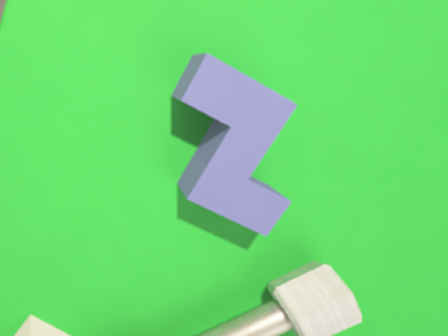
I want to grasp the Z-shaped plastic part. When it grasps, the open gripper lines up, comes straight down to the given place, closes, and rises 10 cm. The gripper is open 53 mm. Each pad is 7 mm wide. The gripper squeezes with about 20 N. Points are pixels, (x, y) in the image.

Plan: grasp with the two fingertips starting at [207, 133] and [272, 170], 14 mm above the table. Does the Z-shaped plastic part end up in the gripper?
Yes.
